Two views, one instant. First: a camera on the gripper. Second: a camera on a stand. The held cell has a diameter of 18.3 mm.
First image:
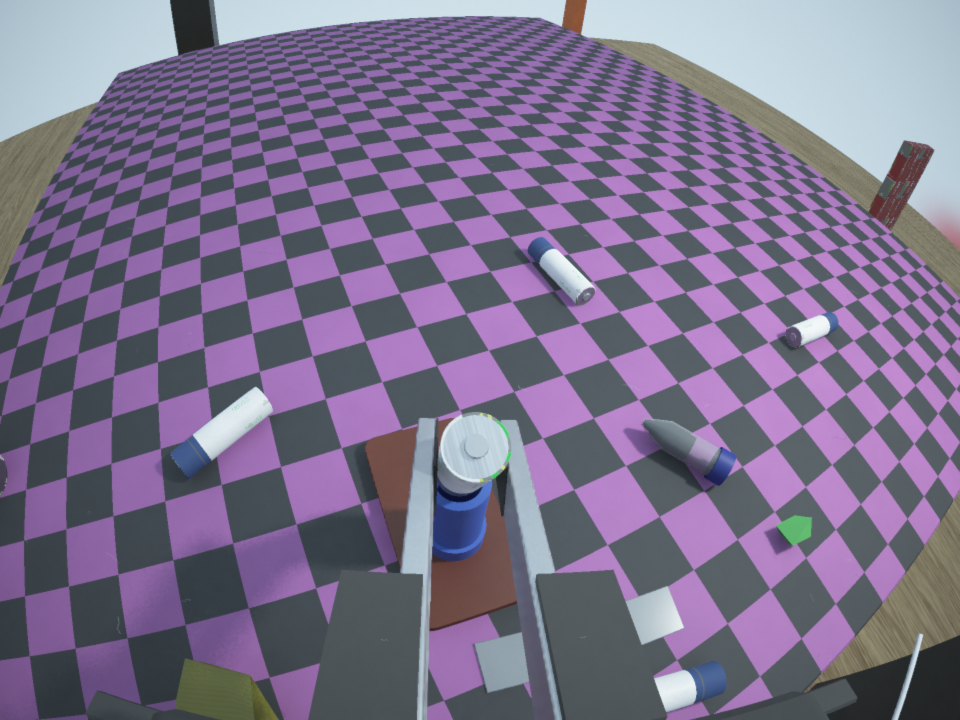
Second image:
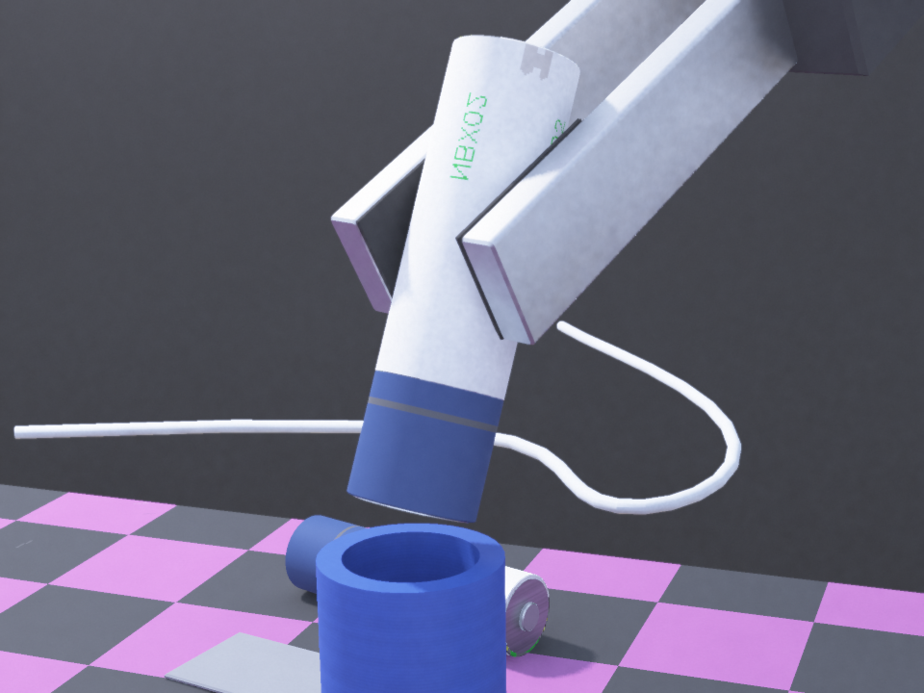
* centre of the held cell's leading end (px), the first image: x=459, y=472
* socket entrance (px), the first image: x=458, y=480
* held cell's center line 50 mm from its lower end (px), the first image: x=471, y=454
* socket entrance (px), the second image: x=410, y=556
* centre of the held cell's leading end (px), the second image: x=410, y=508
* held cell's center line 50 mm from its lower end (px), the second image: x=493, y=158
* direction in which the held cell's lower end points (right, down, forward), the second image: [-0.23, 0.97, -0.05]
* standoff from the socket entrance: 6.9 mm
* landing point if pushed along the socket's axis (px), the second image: x=412, y=556
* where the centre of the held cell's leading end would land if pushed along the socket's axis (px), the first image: x=458, y=480
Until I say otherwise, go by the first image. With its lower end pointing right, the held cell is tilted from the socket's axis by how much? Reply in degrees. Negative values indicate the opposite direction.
-3
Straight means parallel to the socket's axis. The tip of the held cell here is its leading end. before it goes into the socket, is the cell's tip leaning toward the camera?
no
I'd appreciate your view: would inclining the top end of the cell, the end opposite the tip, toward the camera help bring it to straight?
No
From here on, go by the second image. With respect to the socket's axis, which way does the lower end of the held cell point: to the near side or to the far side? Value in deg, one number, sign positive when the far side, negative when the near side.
-16
